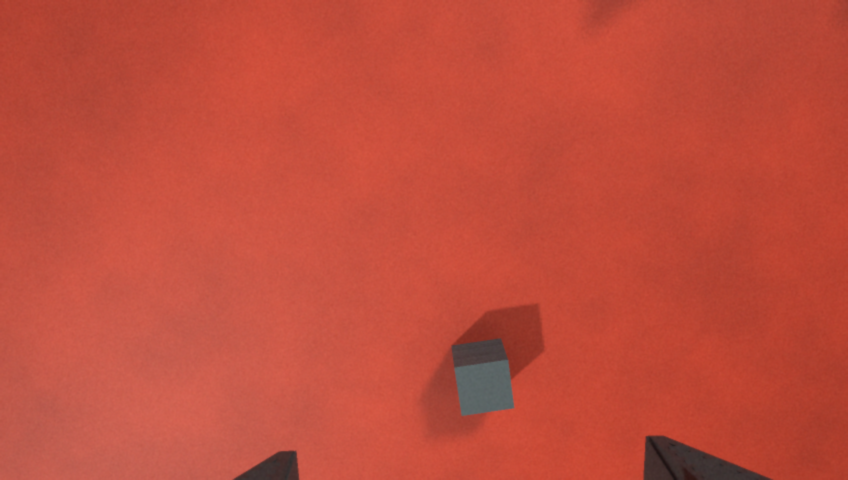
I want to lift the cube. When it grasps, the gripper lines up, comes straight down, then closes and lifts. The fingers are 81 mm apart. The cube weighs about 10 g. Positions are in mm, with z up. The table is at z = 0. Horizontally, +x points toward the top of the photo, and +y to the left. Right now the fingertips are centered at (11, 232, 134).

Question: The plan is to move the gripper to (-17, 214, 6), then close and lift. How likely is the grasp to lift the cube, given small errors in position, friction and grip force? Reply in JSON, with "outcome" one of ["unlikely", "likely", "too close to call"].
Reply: {"outcome": "likely"}
